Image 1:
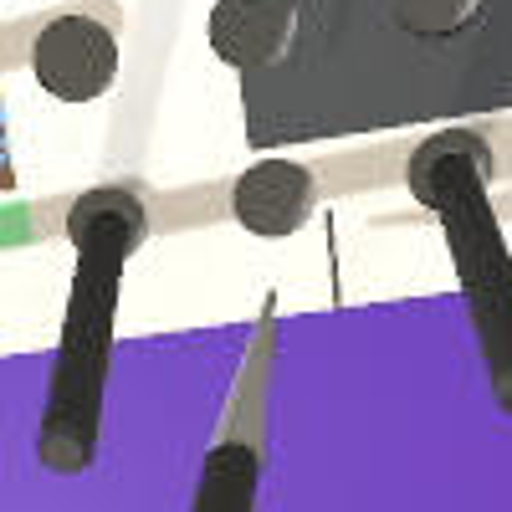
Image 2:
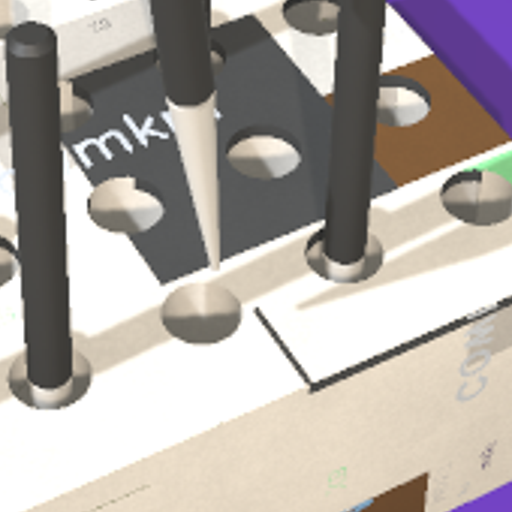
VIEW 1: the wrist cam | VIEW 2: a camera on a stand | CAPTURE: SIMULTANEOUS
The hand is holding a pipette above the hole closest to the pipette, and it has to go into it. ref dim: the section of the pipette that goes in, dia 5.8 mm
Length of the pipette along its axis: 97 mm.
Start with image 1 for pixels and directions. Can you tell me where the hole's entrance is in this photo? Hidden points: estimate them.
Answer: (274,198)
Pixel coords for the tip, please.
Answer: (271,292)
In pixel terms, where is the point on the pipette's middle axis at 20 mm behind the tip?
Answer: (252,378)
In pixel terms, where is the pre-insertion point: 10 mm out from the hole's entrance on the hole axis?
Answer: (276,227)
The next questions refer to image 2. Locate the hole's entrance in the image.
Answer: (201,313)
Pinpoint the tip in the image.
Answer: (215,267)
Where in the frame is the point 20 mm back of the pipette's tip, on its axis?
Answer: (202,174)
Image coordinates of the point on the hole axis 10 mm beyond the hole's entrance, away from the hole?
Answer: (202,263)
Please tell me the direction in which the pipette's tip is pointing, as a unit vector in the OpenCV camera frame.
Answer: [0.07, 0.67, 0.74]
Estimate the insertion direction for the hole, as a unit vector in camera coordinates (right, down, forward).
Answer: [-0.02, 0.76, 0.65]
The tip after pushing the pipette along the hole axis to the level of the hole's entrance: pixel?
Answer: (214,347)
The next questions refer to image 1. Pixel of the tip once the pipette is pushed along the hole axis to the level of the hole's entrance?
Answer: (269,243)
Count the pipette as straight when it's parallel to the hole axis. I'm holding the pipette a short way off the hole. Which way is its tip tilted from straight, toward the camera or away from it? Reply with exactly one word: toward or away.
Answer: toward
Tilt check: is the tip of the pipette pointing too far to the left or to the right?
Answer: right
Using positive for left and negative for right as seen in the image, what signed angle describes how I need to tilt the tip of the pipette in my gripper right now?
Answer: 8°
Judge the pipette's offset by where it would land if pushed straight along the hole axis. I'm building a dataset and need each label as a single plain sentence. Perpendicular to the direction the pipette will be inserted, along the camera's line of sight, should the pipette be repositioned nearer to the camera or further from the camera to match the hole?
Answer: It should be repositioned nearer to the camera.
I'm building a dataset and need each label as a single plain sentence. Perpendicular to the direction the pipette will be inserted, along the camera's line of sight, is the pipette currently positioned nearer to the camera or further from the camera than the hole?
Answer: It is positioned further from the camera.
